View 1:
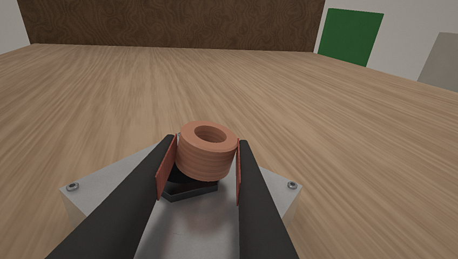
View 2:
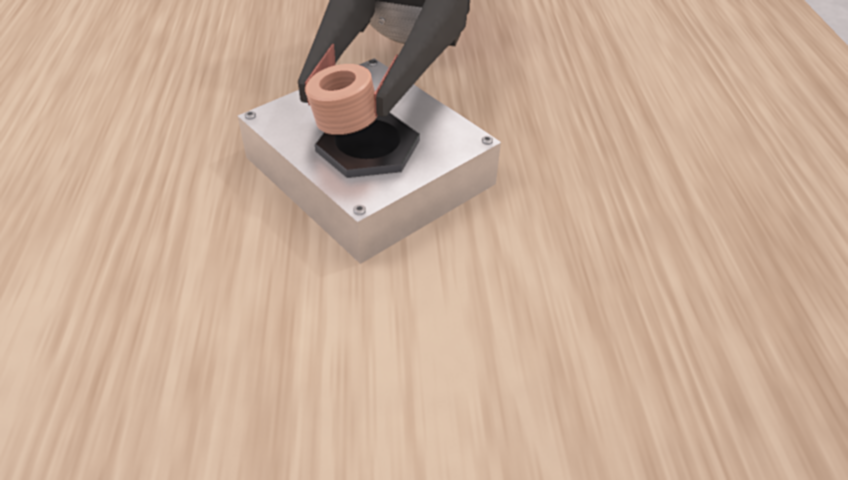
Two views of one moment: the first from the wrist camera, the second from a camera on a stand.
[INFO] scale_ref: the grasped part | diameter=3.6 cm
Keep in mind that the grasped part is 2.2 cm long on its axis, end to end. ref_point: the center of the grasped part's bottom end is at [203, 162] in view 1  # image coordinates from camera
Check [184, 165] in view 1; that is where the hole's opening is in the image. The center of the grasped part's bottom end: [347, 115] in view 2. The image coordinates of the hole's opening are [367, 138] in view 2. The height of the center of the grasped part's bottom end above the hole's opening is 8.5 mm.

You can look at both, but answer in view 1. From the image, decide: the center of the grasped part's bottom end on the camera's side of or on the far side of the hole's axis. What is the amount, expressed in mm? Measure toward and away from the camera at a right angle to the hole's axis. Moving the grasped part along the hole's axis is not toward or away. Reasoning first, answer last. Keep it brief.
View 1: leading end at [203, 162], hole at [184, 165]
View 2: leading end at [347, 115], hole at [367, 138]
Let g be the gap along the axis, d the offset away from view 1's camera, and s the offset to the right in view 1
s ≈ 12.5 mm
In view 1 it looks 1.5 mm out along the axis: 0.8 g + 0.59 d - 0.03 s = 1.5
In view 2 it looks 13.2 mm out along the axis: 0.8 g - 0.59 d + 0.11 s = 13.2
Solving: g = 8.6 mm, d = -8.4 mm
=> camera's side, 8.4 mm

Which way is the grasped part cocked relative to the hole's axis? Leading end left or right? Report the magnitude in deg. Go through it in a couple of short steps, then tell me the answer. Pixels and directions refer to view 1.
Leading end at [203, 162]
20 mm back along its center line: [209, 136]
If it were straight, that would be at [203, 135]
The difference has a component of 6.1 px right
At about 1.64 px/mm, that's 6.1 / 1.64 = 3.7 mm
Its back end leans asin(3.7 / 20) = 11° that way, so its leading end points left
=> left, 11 degrees
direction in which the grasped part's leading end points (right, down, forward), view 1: [-0.26, 0.86, 0.43]
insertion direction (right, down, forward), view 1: [-0.07, 0.89, 0.46]
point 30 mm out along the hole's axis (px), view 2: [365, 92]
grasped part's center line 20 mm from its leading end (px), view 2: [338, 83]
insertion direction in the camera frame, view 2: [-0.02, 0.70, 0.71]
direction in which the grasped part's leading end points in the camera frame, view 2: [0.17, 0.72, 0.68]
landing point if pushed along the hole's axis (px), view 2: [348, 127]
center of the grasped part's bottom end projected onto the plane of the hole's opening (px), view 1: [202, 172]
